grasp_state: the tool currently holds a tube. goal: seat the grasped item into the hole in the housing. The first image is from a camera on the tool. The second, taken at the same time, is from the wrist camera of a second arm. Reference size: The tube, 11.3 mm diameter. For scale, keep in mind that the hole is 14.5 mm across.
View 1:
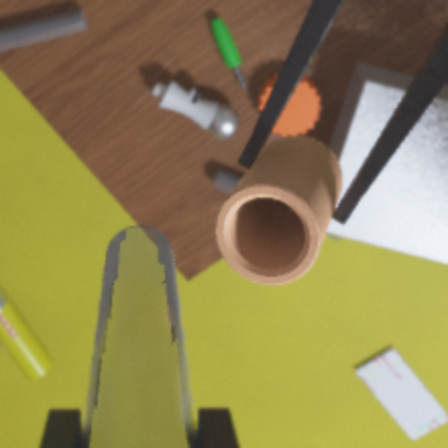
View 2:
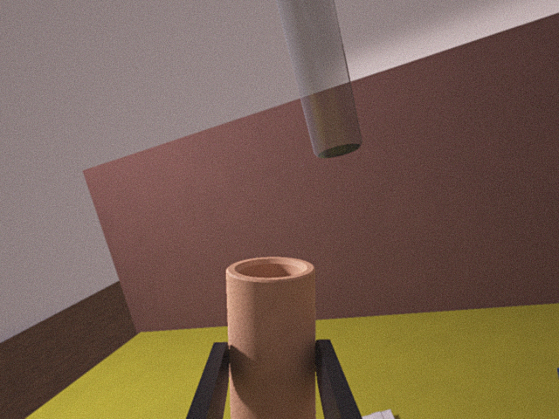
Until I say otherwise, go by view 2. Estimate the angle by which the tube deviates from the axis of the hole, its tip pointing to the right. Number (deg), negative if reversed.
+13.8
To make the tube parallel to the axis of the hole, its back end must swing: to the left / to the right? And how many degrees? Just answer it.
13.8 deg right
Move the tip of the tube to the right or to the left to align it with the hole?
Left
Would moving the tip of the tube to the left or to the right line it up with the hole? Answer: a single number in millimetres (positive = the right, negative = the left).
-15.8
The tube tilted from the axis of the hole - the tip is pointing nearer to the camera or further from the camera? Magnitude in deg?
15.3 deg further
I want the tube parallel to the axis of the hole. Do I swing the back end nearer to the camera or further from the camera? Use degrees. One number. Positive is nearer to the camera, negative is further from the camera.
-15.3
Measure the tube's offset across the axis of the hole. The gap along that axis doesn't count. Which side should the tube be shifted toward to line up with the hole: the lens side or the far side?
the lens side
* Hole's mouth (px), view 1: (266, 235)
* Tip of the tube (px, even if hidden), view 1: (139, 256)
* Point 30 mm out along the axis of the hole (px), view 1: (227, 304)
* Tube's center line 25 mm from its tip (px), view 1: (139, 314)
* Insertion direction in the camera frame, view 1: [0.31, -0.21, 0.93]
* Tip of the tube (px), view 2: (338, 150)
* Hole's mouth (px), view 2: (270, 267)
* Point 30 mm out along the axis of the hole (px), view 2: (268, 134)
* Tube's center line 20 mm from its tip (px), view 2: (318, 61)
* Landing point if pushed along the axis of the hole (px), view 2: (338, 262)
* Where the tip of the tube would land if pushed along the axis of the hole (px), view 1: (185, 204)
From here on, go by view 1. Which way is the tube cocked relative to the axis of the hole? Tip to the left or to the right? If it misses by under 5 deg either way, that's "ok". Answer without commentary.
Left
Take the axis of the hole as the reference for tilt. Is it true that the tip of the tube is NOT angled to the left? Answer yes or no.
no
